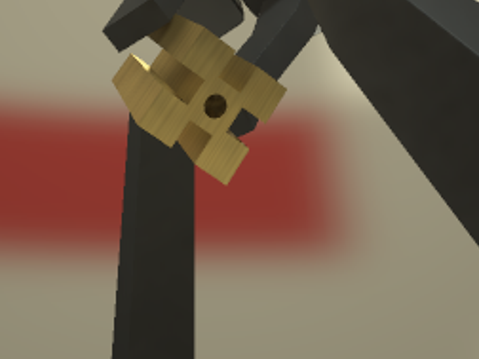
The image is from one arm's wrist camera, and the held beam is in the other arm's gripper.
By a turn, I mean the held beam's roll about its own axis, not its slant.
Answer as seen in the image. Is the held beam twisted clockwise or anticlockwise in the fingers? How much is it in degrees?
anticlockwise, 15 deg

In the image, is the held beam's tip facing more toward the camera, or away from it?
toward
